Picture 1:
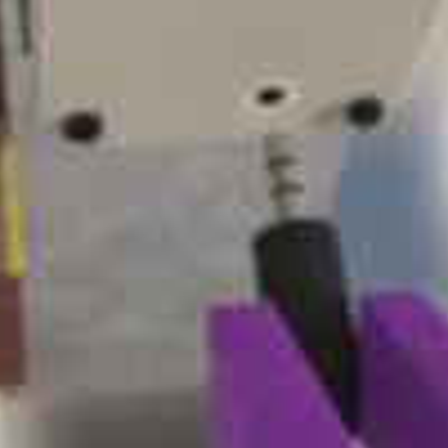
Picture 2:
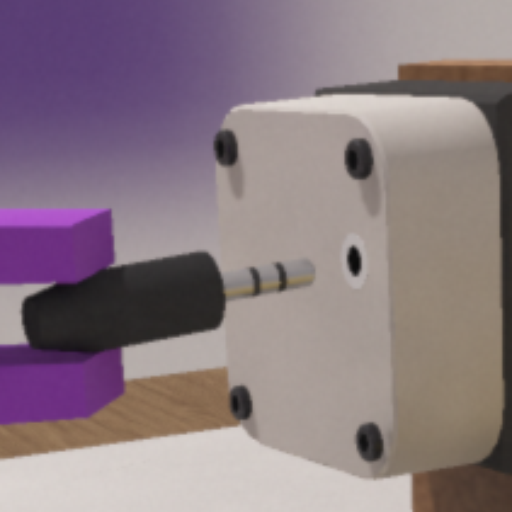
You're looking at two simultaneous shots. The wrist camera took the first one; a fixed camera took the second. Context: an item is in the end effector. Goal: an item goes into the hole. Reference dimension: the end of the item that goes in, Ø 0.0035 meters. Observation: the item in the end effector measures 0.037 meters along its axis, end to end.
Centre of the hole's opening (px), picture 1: [270, 95]
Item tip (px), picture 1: [275, 135]
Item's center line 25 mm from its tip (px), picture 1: [309, 331]
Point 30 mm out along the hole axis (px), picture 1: [321, 323]
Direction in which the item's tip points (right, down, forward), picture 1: [-0.06, -0.89, 0.46]
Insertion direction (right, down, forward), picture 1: [-0.10, -0.89, 0.45]
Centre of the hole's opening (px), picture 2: [354, 261]
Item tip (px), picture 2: [310, 271]
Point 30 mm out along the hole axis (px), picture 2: [132, 291]
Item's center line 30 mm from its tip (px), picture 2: [86, 313]
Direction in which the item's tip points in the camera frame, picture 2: [0.92, -0.24, 0.32]
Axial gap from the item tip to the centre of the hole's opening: 0.60 cm
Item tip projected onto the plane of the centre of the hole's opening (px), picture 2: [353, 265]
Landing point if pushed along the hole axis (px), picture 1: [266, 94]
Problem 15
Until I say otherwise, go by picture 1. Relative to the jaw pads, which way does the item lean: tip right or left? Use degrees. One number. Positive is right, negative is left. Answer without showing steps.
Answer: 2.4
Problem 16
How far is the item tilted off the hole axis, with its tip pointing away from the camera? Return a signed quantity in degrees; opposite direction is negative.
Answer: 0.8
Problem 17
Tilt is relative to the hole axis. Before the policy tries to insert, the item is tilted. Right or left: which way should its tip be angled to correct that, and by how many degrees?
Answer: Left, 2.3 degrees
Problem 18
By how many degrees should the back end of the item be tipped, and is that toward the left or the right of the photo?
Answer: 2.3°, toward the right.
